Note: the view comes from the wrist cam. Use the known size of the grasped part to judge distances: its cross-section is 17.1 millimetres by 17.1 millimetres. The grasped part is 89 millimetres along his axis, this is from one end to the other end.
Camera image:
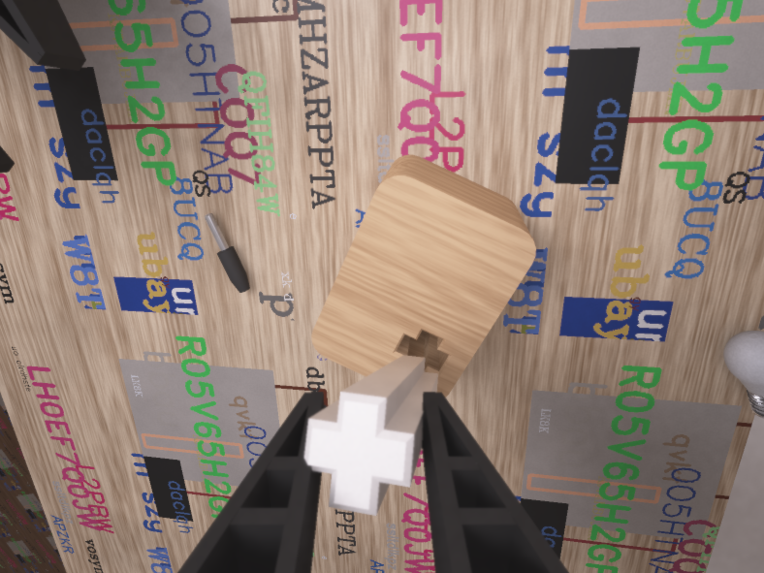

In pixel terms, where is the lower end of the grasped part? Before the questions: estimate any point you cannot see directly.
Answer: (412, 381)
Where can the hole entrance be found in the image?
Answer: (421, 354)
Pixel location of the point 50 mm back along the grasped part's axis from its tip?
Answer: (391, 408)
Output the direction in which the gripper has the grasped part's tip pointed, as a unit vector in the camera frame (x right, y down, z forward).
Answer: [0.18, 0.19, 0.96]
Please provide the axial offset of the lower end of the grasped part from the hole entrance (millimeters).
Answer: 12.6 mm
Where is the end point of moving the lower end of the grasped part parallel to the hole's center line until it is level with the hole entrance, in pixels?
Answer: (415, 360)
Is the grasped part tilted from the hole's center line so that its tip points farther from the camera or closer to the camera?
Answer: Farther
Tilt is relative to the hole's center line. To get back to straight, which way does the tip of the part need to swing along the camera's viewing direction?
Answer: Toward the camera
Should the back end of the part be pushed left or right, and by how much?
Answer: Right, 4°
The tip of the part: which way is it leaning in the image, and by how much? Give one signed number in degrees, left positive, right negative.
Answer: -4°
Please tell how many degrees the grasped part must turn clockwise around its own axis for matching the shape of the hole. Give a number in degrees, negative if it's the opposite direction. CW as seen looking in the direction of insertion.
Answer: 23
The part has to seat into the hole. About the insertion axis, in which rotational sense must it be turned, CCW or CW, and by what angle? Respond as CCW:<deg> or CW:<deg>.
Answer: CW:23
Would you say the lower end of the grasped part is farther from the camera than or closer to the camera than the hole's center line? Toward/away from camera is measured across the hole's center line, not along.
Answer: Farther
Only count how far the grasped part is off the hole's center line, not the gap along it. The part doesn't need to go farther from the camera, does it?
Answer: No, it doesn't.
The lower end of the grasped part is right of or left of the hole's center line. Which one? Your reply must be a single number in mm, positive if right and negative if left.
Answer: -2.3
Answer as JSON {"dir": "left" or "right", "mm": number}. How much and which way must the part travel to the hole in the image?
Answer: {"dir": "right", "mm": 2.3}
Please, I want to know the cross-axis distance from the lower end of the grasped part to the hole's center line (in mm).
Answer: 3.7 mm
